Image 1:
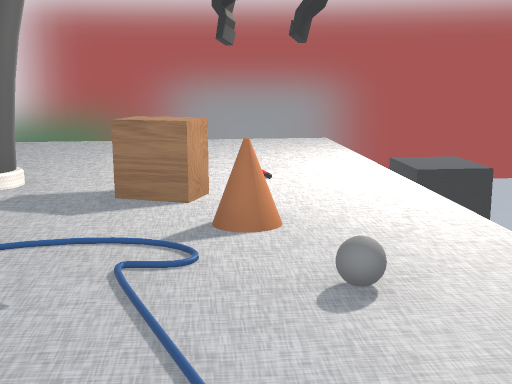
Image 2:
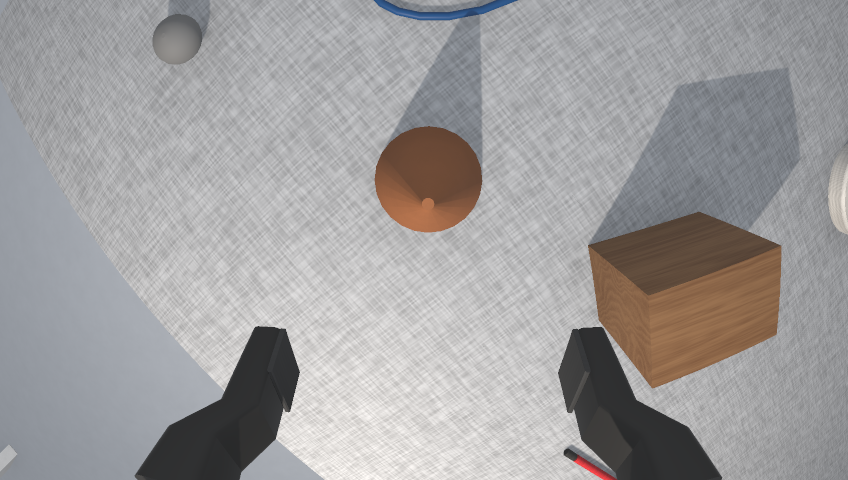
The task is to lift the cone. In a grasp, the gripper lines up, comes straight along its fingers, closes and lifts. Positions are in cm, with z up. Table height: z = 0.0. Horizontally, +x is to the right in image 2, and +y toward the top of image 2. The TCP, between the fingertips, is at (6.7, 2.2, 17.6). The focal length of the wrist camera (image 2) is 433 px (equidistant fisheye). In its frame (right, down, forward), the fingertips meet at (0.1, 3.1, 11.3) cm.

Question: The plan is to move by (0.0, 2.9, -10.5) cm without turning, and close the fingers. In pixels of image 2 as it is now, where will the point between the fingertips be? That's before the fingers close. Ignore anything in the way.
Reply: (428, 187)

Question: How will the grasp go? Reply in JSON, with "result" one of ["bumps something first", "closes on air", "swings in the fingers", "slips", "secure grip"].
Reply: {"result": "secure grip"}

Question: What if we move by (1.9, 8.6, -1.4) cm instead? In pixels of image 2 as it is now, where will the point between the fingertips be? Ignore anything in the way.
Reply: (500, 29)

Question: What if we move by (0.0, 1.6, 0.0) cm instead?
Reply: (429, 300)
